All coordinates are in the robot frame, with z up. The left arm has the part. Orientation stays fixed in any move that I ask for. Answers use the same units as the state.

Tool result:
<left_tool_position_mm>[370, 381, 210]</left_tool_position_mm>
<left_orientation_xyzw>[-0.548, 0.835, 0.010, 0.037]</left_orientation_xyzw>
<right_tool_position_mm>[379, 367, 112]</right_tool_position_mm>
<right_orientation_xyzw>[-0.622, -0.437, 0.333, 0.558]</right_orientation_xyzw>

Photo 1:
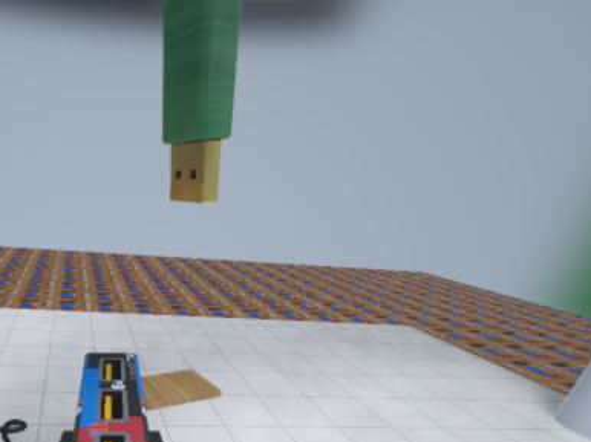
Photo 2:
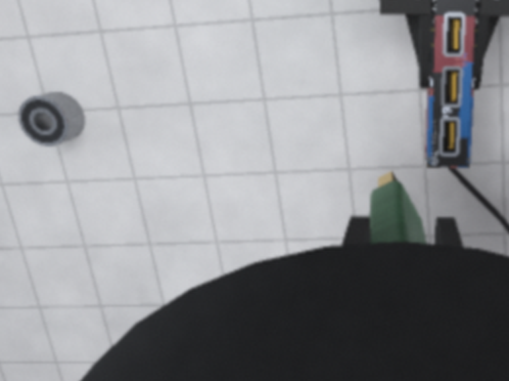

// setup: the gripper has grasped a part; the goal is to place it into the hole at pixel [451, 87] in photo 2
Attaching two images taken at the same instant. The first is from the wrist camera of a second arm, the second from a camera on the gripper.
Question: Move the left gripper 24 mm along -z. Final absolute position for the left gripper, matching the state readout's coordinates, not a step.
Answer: [370, 381, 186]
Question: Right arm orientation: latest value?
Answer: [-0.622, -0.437, 0.333, 0.558]
